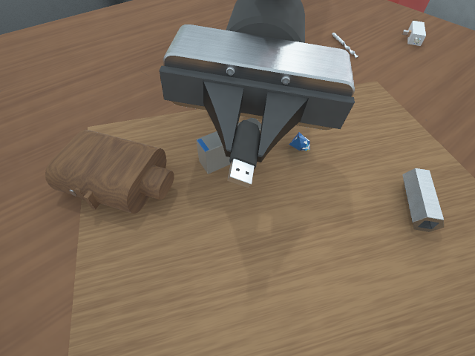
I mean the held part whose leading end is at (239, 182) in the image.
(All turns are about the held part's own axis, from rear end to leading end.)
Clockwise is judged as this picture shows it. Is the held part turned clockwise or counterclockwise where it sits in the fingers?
clockwise
